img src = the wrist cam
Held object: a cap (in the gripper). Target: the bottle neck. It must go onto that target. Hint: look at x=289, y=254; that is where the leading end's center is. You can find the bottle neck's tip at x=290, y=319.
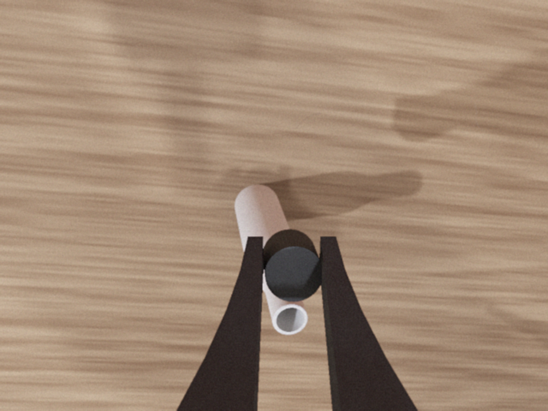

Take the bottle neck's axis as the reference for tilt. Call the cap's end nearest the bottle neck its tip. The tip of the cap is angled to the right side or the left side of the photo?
It is angled to the right side.
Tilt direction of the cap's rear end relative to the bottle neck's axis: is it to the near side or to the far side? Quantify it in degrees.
near side, 10.0 deg
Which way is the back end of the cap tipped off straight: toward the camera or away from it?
The back end is tipped toward the camera.
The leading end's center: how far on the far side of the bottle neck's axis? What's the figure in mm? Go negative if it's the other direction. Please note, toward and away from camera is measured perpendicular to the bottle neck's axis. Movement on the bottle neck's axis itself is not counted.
-23
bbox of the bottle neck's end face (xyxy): [272, 304, 307, 334]
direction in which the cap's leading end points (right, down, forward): [-0.07, -0.24, 0.97]
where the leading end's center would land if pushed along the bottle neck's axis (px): x=288, y=252
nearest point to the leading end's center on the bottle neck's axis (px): x=291, y=322
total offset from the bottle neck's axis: 24 mm
